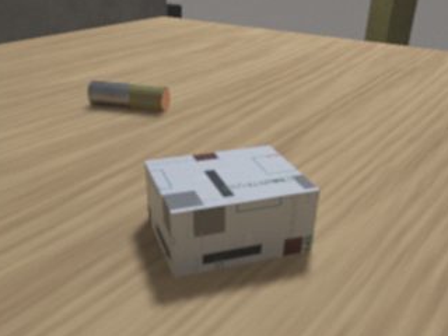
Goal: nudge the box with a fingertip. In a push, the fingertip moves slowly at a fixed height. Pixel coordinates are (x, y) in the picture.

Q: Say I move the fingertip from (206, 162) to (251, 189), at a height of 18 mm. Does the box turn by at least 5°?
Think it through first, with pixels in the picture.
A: In the picture, it goes mostly right.
The center of mass is at (226, 205).
The push's line passes above the center of mass.
Pushing right, above the center of mass, turns it clockwise.
Answer: Yes
